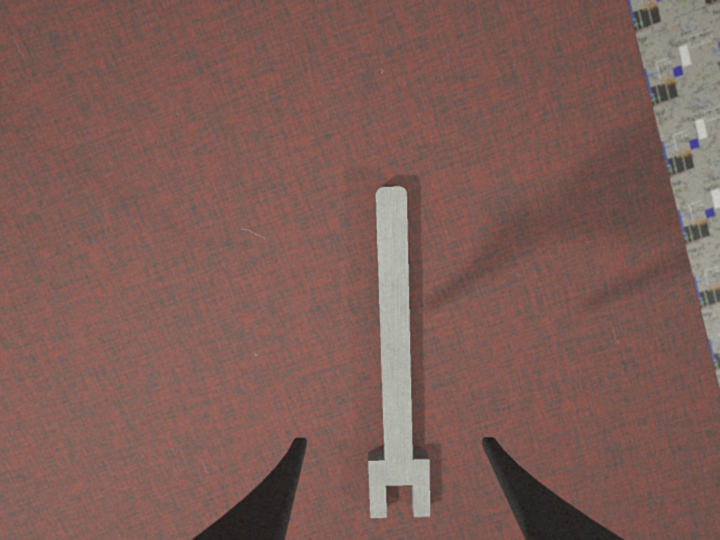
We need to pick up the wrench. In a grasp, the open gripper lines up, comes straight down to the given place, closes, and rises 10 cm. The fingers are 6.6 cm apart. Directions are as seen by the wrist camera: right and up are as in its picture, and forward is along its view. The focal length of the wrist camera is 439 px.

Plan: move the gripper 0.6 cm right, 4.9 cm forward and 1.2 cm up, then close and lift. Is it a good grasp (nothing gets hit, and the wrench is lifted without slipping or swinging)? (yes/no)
no

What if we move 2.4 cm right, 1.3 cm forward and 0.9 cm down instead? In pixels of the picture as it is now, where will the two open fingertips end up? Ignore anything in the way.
(370, 453) and (532, 452)

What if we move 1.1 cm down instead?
(307, 471) and (481, 471)
